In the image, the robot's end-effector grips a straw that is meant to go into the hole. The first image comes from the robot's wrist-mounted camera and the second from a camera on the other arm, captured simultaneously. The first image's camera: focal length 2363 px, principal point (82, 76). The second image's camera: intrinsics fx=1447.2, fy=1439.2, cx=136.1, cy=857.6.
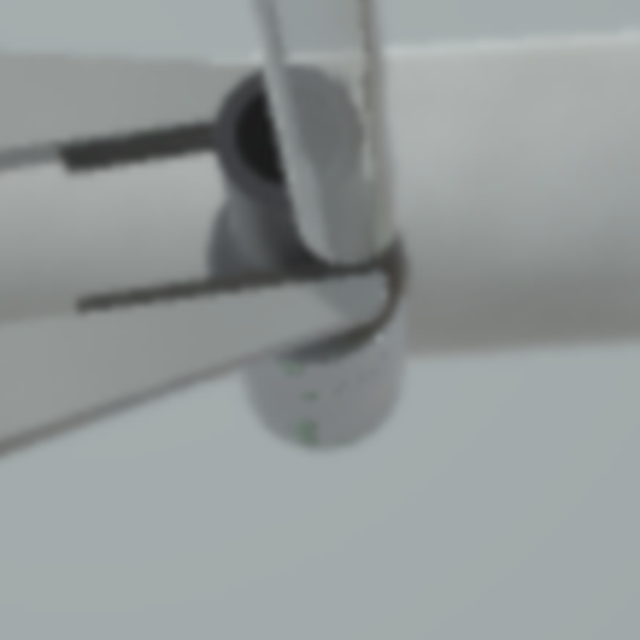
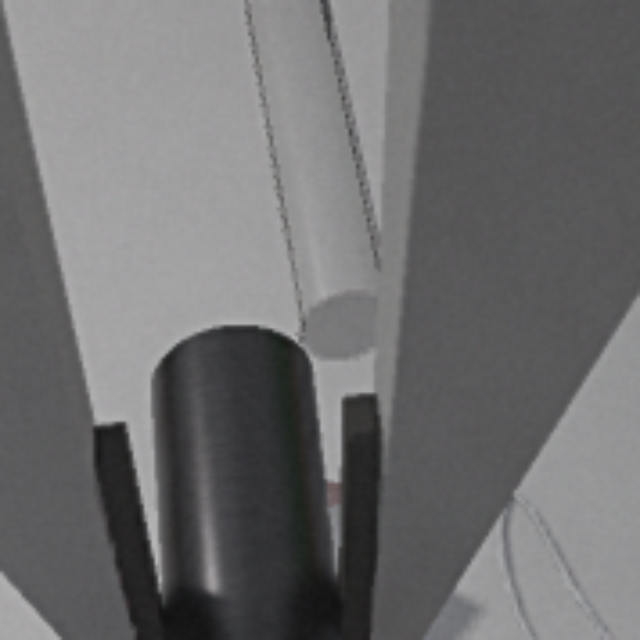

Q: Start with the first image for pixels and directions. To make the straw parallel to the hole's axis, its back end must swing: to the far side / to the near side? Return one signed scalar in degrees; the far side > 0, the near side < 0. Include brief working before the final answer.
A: If it were straight, the straw would be seen about 15° from end-on
It's seen about 17° from end-on
Its back end leans 17 - 15 = 2° to the far side, so its leading end points to the near side
Final answer: -2

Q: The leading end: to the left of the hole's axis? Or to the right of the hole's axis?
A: Right

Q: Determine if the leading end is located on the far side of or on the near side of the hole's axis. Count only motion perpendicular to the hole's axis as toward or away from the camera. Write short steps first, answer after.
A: The first image: leading end at (348, 214), hole at (287, 134)
The second image: leading end at (346, 326), hole at (231, 382)
Let g be the gap along the axis, d the offset away from the first image's camera, and s the offset to the right in the first image
s ≈ 5.1 mm
In the first image it looks -8.5 mm out along the axis: 0.29 g + 0.96 d - 0.03 s = -8.5
In the second image it looks 4.0 mm out along the axis: 0.74 g - 0.02 d - 0.67 s = 4.0
Solving: g = 9.7 mm, d = -11.6 mm
Final answer: Near side
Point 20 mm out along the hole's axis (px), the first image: (278, 72)
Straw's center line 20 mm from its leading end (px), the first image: (338, 147)
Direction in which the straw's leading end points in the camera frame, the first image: [0.15, 0.35, 0.92]
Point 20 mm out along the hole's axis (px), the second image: (218, 227)
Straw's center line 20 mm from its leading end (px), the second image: (318, 179)
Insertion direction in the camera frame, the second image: [0.04, 0.91, -0.41]
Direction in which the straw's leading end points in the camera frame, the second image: [0.09, 0.92, -0.39]
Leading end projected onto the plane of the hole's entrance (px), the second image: (356, 401)
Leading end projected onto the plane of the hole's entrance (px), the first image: (350, 239)
